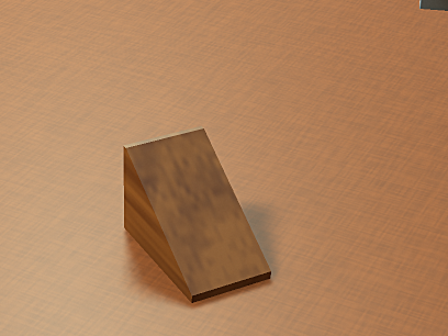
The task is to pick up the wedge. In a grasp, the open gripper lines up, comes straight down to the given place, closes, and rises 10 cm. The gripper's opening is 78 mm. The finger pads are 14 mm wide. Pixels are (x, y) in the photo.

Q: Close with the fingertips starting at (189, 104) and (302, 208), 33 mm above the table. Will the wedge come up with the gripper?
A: No
